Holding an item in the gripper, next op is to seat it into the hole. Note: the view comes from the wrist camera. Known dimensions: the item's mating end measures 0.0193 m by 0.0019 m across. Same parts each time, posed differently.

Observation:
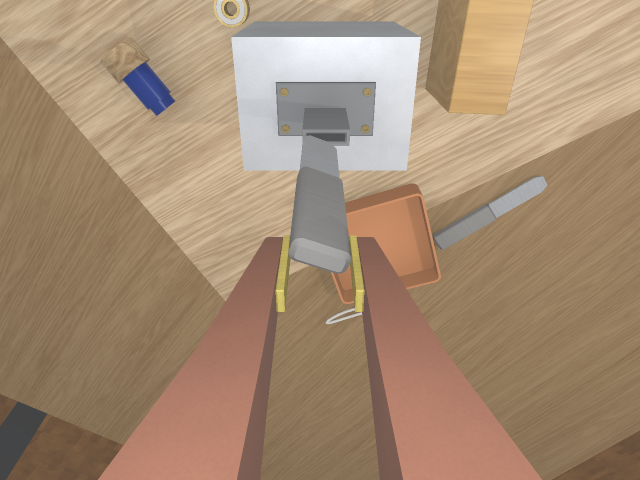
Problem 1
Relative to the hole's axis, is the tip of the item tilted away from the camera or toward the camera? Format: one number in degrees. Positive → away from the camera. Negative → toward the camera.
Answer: 0
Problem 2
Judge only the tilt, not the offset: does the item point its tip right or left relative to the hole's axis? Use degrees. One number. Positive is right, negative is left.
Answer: 0
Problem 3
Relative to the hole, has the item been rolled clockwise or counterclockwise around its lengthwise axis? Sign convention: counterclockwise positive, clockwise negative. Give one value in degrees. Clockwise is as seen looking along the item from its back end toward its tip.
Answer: -21
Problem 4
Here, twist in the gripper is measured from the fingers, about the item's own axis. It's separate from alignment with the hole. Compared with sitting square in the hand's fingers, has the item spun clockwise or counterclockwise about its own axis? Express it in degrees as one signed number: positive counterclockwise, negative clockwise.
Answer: -21
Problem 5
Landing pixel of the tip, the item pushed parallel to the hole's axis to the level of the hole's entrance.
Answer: (319, 138)
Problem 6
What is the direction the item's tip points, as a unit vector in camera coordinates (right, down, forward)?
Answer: [0.00, -0.51, 0.86]

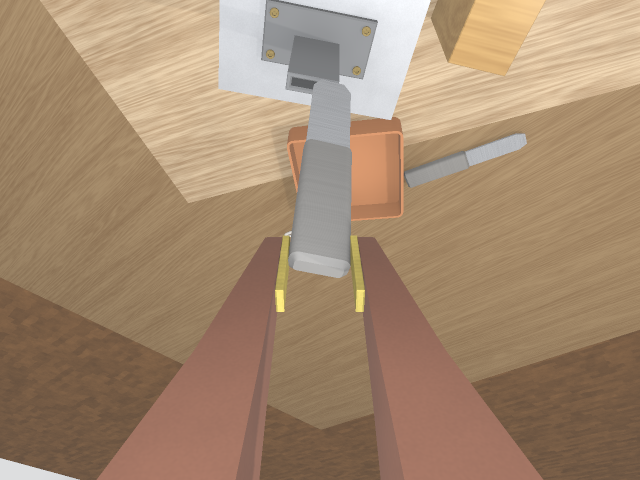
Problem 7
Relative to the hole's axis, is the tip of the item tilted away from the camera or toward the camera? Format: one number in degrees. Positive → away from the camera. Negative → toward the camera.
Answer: -2
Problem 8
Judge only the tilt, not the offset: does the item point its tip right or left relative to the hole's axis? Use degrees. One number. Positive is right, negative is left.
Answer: +1
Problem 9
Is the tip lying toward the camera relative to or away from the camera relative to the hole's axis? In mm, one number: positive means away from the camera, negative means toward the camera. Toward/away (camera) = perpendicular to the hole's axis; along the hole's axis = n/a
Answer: -3.0
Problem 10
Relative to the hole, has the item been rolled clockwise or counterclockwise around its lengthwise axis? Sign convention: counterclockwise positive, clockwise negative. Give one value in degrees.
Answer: -3
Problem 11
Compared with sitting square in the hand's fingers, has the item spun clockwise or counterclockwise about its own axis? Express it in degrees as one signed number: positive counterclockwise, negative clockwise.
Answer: -13
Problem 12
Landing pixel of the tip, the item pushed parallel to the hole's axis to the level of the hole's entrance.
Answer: (332, 81)
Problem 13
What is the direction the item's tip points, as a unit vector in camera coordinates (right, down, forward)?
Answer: [0.06, -0.73, 0.68]

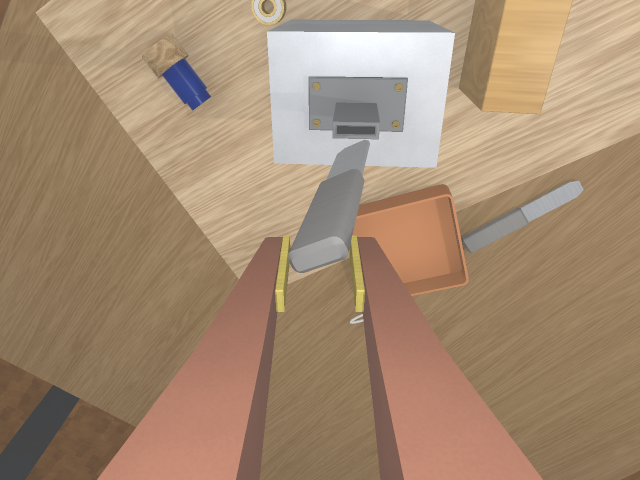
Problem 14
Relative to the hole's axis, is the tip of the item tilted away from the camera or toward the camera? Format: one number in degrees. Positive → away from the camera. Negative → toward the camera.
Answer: +1
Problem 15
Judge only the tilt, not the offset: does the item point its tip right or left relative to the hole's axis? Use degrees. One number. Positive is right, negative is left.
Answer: +5
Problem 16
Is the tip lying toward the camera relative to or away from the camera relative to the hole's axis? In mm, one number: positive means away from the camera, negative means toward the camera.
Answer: +5.4
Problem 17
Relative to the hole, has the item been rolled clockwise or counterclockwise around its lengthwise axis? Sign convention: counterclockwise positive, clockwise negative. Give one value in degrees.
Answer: +27
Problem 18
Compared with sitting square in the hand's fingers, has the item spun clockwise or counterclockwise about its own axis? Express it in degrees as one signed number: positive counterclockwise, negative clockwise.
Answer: +27
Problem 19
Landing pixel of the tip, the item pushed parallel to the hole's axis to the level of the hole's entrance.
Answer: (354, 139)
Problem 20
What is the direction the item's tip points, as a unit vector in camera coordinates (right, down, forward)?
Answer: [0.17, -0.48, 0.86]

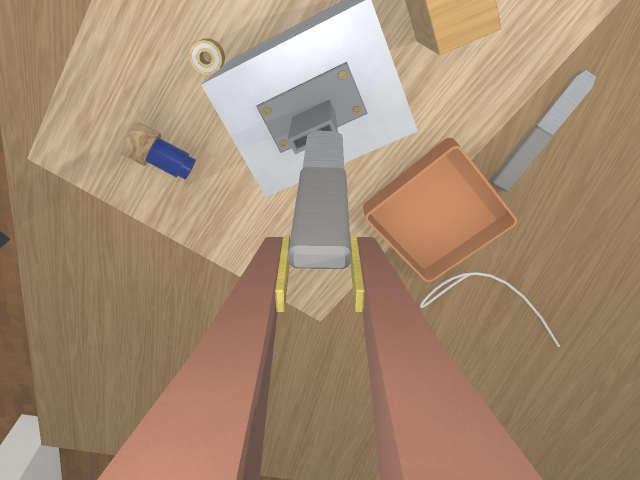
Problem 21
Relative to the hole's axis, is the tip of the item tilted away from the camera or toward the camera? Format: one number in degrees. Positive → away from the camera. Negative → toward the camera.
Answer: -3
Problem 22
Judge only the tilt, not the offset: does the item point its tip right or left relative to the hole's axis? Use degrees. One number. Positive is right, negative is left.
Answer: +1
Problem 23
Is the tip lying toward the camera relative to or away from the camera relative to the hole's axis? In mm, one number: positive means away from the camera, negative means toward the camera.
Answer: -3.5
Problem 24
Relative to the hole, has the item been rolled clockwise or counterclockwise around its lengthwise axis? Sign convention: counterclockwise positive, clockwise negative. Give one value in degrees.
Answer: -25
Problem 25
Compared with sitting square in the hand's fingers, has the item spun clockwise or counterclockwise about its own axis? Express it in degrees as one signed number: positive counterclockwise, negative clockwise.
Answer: 0
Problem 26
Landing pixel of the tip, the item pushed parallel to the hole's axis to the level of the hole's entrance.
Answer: (325, 131)
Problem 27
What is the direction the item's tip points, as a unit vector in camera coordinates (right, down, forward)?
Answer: [0.03, -0.54, 0.84]

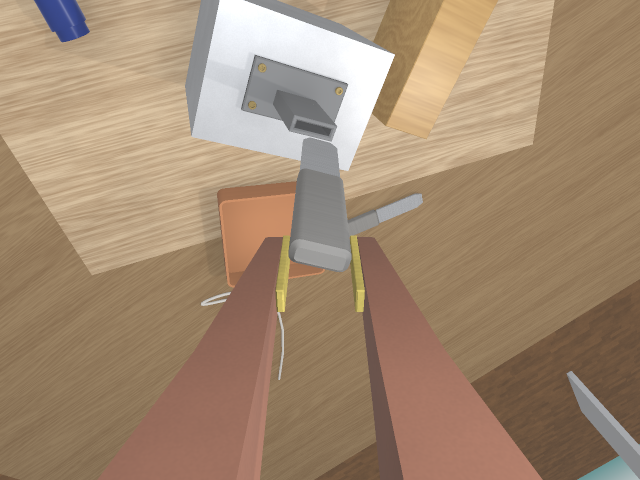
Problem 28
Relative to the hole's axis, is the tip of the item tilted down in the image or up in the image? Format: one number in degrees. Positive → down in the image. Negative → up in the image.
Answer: +5
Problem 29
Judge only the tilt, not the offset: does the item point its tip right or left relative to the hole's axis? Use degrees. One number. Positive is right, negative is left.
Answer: +16
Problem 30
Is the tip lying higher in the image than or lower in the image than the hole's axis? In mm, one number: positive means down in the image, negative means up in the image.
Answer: +4.0
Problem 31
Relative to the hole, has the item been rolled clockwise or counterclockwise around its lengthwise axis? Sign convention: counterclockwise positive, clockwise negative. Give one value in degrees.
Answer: +4
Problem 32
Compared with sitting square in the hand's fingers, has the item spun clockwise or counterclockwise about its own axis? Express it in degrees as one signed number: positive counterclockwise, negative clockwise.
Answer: -15
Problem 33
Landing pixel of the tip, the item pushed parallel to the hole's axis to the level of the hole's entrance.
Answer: (315, 135)
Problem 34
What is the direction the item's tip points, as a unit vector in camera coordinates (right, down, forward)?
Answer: [0.00, -0.50, 0.86]
